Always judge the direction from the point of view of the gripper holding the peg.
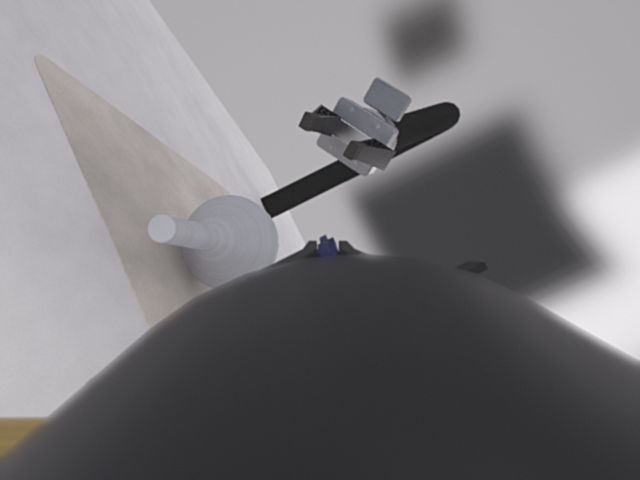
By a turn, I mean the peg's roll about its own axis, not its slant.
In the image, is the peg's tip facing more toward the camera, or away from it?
Away

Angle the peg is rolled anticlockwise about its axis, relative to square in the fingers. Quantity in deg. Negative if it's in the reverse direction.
27

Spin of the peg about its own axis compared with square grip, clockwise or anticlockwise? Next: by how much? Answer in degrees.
Anticlockwise, 27 degrees
